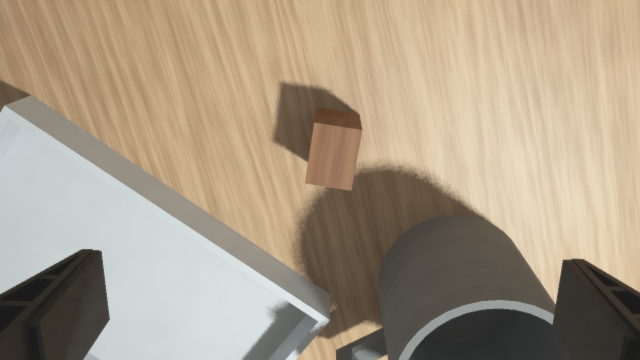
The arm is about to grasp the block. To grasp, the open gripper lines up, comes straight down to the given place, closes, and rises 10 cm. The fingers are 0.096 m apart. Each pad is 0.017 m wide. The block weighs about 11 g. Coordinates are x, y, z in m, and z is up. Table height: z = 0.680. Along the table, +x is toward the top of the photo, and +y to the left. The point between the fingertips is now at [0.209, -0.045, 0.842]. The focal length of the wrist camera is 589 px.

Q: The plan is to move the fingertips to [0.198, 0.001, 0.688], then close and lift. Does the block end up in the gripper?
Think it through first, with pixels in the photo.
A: Open fingertips: [133, 143] and [337, 146]
Their height above the table: 0.008 m
Way in: a finger hits the block at [338, 143].
Answer: No.

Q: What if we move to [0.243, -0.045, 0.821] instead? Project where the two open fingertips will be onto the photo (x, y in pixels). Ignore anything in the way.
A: [123, 109] and [542, 115]

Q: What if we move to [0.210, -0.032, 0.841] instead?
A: [50, 279] and [495, 288]
